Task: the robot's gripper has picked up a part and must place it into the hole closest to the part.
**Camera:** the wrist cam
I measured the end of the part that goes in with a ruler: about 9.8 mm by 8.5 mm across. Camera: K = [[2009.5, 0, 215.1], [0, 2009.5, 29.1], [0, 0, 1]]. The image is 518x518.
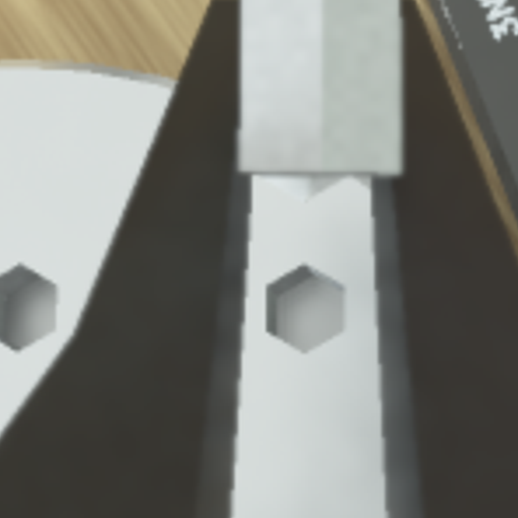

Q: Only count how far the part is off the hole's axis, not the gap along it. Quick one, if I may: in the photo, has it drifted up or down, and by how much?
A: Up, 10.6 mm
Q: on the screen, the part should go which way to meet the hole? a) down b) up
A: a
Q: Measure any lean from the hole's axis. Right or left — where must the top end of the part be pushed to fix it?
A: It must be pushed to the left.
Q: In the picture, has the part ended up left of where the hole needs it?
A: No
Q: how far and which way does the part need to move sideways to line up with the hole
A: 3.7 mm left
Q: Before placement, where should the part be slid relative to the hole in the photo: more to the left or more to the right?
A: It should be slid more to the left.
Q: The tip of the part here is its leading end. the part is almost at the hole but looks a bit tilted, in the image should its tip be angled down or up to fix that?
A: its tip should be angled down.
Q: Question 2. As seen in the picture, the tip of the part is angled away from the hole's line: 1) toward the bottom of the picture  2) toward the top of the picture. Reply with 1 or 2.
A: 2
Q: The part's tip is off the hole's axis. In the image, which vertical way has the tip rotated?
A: Up
